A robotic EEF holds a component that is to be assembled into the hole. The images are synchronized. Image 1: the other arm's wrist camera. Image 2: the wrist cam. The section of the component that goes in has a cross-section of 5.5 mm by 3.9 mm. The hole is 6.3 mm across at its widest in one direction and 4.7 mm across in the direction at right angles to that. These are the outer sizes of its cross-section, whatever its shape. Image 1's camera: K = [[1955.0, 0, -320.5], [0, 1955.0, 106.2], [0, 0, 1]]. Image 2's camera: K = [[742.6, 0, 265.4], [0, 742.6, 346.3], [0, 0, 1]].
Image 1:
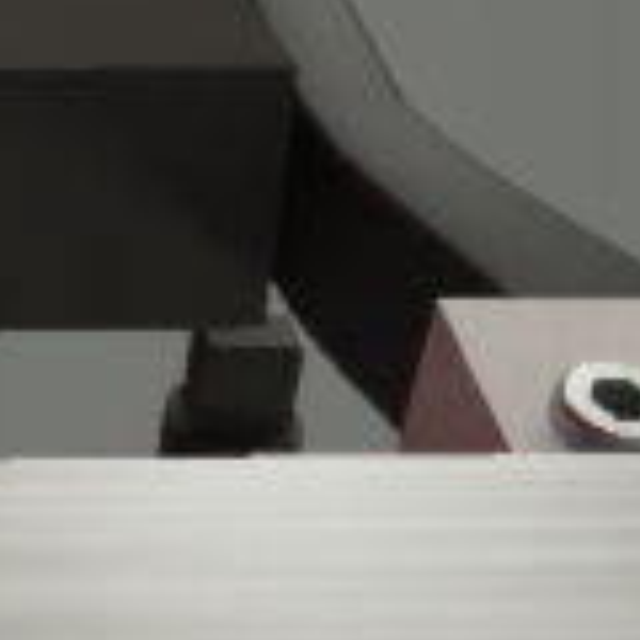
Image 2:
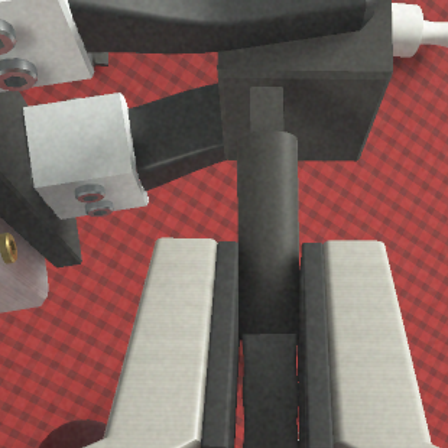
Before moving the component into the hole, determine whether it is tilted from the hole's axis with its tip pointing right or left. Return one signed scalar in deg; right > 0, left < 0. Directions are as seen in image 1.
+2

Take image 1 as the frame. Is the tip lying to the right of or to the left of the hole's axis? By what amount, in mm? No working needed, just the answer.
8 mm right

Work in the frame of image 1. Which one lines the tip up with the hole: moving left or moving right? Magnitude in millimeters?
8 mm left

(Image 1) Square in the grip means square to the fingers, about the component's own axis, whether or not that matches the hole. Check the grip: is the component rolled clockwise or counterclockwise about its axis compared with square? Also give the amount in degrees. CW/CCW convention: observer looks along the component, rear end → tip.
0°
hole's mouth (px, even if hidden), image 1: (115, 278)
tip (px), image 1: (249, 329)
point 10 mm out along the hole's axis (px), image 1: (101, 425)
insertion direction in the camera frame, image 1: [-0.01, -0.91, -0.41]
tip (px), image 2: (266, 96)
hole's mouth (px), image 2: (267, 100)
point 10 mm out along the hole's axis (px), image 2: (267, 173)
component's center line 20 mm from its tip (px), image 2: (268, 258)
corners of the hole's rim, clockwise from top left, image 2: (250, 89), (286, 89), (284, 111), (250, 111)
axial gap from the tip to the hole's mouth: 3 mm
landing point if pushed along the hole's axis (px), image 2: (266, 70)
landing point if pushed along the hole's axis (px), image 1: (255, 280)
